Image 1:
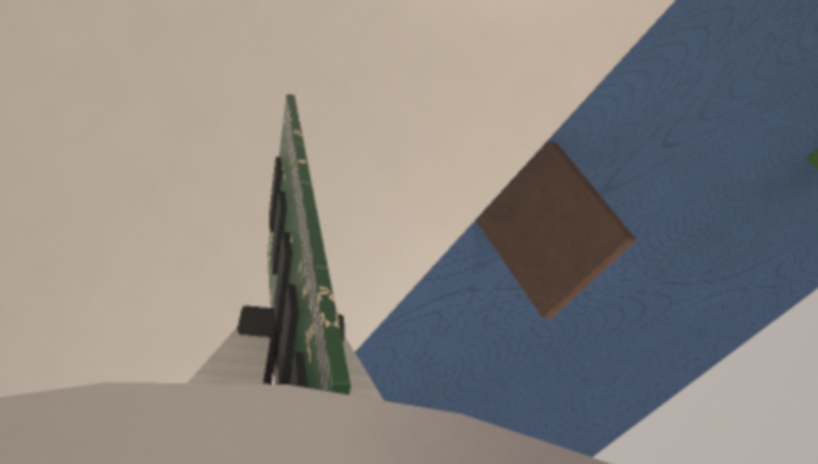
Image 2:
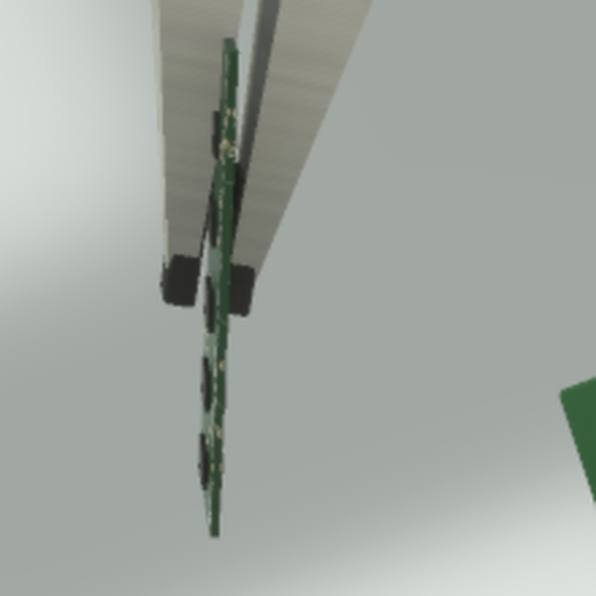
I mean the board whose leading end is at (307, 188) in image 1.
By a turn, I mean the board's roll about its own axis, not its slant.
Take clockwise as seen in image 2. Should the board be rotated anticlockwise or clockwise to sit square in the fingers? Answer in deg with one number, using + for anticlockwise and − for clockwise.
-6
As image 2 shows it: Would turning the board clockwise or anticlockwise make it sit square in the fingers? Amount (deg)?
clockwise, 6 deg
